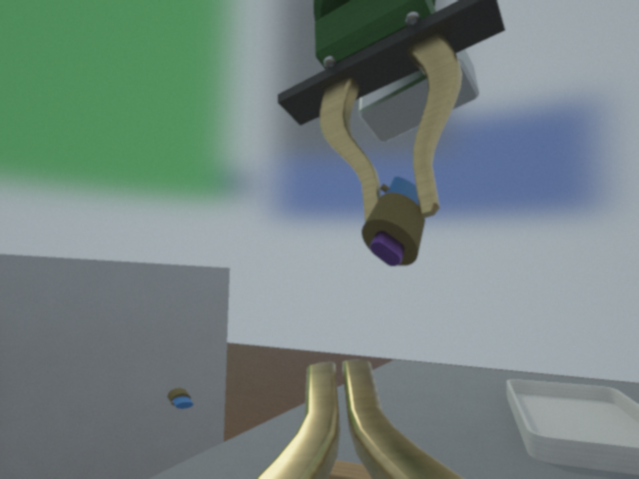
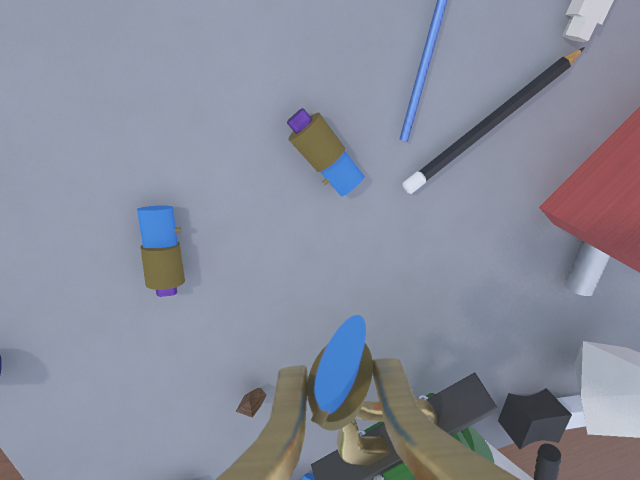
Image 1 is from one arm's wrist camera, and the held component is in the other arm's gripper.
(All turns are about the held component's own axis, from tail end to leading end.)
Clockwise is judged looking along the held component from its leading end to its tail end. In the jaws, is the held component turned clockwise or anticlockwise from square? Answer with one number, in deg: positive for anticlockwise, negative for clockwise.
30

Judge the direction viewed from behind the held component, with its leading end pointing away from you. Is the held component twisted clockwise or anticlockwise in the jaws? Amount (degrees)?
clockwise, 30°

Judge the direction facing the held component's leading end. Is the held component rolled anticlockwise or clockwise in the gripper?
anticlockwise

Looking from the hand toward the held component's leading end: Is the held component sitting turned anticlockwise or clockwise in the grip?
clockwise
